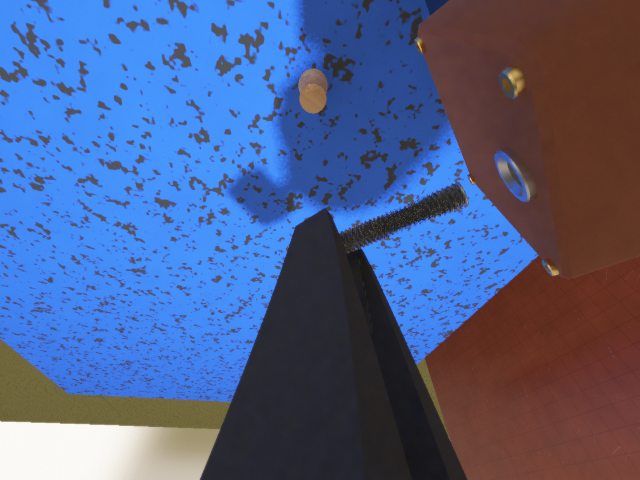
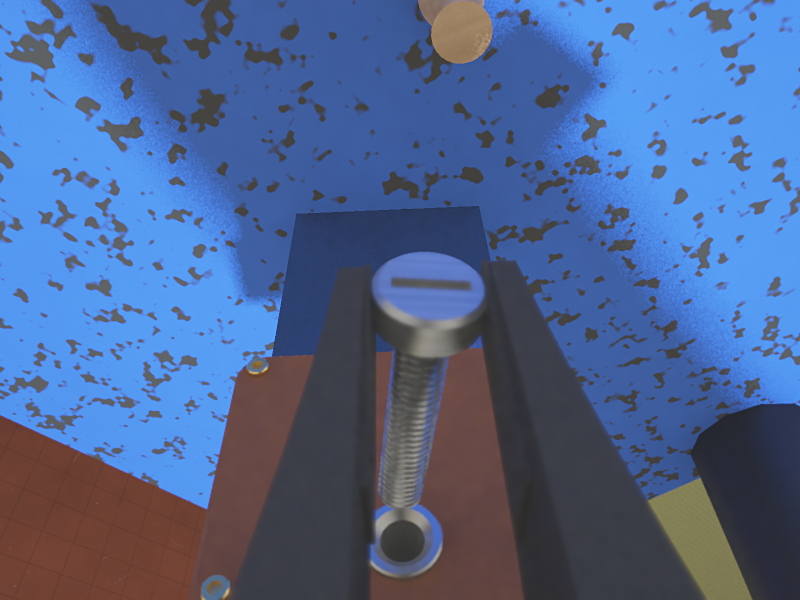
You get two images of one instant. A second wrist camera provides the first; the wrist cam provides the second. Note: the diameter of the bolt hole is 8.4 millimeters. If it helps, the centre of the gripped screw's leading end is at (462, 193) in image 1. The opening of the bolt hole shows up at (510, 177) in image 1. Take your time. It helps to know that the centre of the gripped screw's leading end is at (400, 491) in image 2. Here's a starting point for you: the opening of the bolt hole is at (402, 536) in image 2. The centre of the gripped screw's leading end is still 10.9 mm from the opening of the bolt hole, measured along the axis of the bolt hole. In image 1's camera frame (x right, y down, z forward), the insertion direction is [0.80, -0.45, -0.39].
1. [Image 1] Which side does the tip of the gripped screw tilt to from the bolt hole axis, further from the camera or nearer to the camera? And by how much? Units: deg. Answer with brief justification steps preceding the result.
If it were straight, the gripped screw would be seen about 84° from end-on
It's seen about 79° from end-on
Its back end leans 84 - 79 = 5° nearer to the camera, so its tip points further from the camera
Final answer: further, 5°
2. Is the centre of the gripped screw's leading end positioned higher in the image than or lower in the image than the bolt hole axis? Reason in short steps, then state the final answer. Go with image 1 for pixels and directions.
Tip at (462, 193), bolt hole at (510, 177)
Gap along the axis ≈ 10.9 mm
Pushed straight in, it lands at (504, 172)
Its miss has a component of 6.8 px toward the top of the picture
Scale that way ≈ 3.86 px/mm
Offset = 6.8 / 3.86 = 1.8 mm
Final answer: higher
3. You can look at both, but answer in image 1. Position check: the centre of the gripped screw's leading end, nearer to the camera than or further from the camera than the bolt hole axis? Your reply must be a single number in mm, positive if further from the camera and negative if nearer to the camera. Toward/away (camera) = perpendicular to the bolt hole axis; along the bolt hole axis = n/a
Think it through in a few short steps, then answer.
Image 1: tip at (462, 193), bolt hole at (510, 177)
Image 2: tip at (400, 491), bolt hole at (402, 536)
Let g be the gap along the axis, d the offset away from image 1's camera, and s the offset downward in image 1
s ≈ -1.8 mm
In image 1 it looks 11.0 mm out along the axis: 0.97 g + 0.24 d = 11.0
In image 2 it looks 0.2 mm across the axis (right is positive): -0.66 d - 0.76 s = 0.2
Solving: g = 10.9 mm, d = 1.8 mm
Final answer: 1.8
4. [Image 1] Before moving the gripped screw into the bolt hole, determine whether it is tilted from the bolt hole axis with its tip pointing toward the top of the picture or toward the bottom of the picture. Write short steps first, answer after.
Tip at (462, 193)
30 mm back along its center line: (364, 234)
If it were straight, that would be at (369, 241)
The difference has a component of 8.3 px toward the top of the picture
At about 3.11 px/mm, that's 8.3 / 3.11 = 2.7 mm
Its back end leans asin(2.7 / 30) = 5° that way, so its tip points toward the bottom of the picture
Final answer: down
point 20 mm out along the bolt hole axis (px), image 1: (434, 215)
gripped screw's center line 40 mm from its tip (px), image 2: (425, 326)
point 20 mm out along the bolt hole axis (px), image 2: (398, 473)
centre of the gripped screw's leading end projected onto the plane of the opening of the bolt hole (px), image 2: (402, 523)
